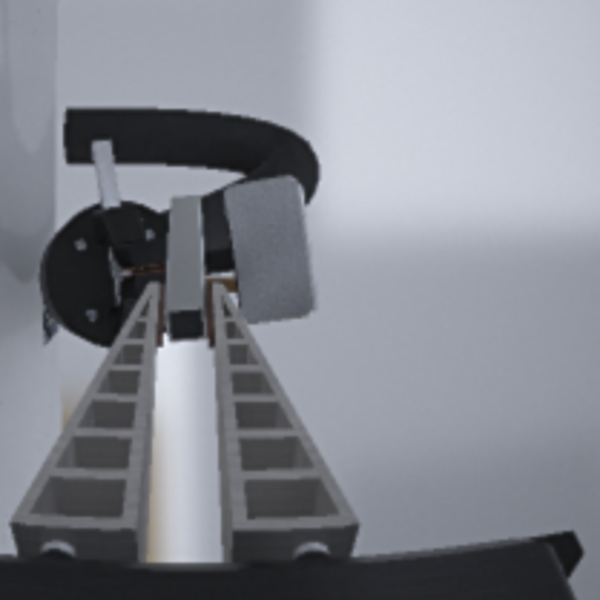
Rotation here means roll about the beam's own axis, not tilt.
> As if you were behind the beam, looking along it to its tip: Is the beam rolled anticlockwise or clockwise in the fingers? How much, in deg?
6 deg anticlockwise
